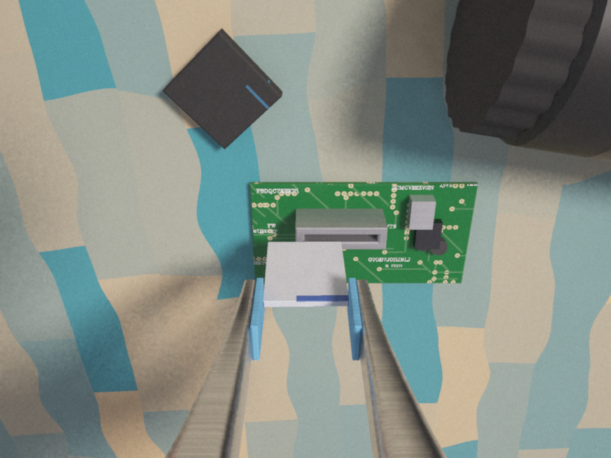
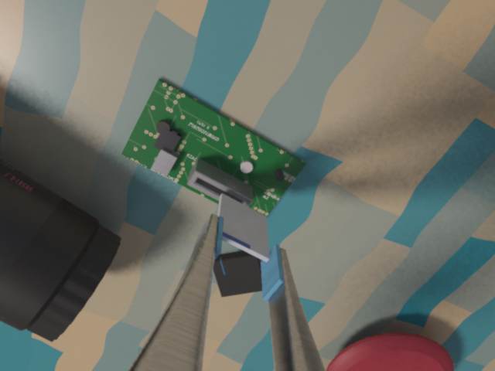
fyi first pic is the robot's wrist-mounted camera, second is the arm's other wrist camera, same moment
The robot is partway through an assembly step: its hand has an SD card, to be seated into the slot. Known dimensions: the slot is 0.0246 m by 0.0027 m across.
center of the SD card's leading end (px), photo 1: (304,244)
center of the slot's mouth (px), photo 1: (341,239)
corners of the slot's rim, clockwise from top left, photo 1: (304,235), (378,235), (377,242), (304,242)
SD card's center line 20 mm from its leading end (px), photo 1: (305,279)
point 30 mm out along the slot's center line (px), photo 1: (346,293)
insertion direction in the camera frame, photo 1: [0.00, -0.49, 0.87]
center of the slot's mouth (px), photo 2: (220,192)
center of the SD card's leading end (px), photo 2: (243,206)
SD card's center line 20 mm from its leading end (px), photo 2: (243,230)
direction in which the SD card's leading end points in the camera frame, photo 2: [0.01, -0.48, 0.88]
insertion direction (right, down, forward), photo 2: [0.00, -0.48, 0.88]
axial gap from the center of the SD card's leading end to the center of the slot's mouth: 2.4 mm
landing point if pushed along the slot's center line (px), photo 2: (243,203)
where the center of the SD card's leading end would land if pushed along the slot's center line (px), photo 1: (304,240)

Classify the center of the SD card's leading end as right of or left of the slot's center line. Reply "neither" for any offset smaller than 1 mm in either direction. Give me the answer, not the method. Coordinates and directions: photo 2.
right

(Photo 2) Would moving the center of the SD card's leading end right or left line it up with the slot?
left

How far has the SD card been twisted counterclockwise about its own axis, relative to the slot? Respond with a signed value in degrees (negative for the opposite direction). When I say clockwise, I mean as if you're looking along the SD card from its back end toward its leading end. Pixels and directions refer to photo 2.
0

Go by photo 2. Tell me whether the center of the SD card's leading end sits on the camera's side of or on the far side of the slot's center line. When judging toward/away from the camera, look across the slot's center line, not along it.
far side

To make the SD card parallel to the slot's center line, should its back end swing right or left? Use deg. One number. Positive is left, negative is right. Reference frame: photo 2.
-1

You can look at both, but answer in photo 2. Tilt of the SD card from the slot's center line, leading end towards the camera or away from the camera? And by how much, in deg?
0 degrees

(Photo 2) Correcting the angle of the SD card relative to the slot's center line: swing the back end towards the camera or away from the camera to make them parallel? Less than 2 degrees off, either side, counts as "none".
none
